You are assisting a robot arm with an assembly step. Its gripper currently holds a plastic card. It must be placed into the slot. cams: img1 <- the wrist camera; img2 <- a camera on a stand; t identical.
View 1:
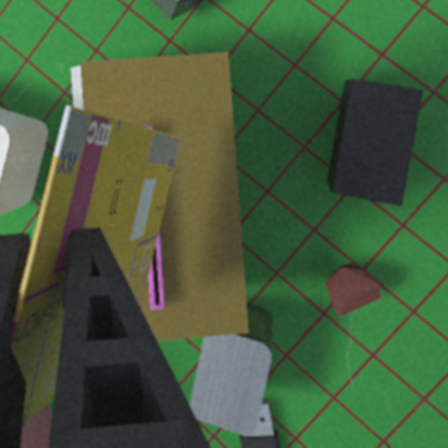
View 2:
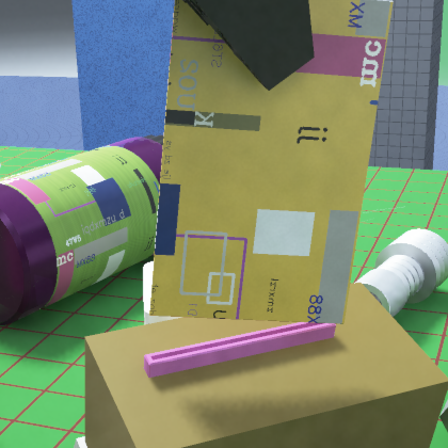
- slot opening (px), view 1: (151, 217)
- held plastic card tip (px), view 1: (159, 224)
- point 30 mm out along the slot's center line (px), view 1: (155, 242)
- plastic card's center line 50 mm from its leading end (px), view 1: (104, 247)
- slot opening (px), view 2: (243, 338)
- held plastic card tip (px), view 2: (247, 319)
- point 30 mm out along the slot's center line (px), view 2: (254, 250)
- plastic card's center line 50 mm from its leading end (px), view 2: (268, 138)
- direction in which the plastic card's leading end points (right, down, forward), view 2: [-0.08, 0.95, 0.30]
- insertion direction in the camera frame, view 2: [-0.05, 0.82, 0.58]
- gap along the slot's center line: 8.5 mm
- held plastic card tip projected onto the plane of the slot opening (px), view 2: (244, 343)
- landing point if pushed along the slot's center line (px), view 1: (157, 218)
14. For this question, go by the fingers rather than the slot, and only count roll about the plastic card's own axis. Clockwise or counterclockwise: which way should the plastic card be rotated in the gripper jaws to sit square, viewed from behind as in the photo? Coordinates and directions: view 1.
Counterclockwise
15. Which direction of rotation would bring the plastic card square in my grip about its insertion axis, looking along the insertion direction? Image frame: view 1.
Counterclockwise
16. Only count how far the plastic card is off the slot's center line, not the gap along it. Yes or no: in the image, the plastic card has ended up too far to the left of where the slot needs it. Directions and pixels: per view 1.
No
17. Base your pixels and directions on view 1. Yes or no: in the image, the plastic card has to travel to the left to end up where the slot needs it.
Yes
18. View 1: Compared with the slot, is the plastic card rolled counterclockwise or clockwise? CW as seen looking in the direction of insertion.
clockwise
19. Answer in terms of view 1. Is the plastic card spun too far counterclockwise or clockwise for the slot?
Clockwise
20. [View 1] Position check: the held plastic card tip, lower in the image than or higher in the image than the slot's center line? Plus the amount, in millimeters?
lower, 0.4 mm
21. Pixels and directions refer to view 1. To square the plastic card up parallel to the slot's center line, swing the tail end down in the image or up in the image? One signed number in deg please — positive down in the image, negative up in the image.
7
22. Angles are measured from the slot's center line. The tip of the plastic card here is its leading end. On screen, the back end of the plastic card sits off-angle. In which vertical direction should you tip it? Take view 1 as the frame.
Down
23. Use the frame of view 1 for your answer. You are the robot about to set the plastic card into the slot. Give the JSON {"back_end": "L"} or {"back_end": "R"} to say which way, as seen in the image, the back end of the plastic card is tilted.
{"back_end": "L"}
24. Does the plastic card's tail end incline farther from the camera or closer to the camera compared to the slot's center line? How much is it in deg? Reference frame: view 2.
farther, 17°
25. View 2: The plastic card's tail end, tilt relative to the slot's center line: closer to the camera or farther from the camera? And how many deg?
farther, 17°
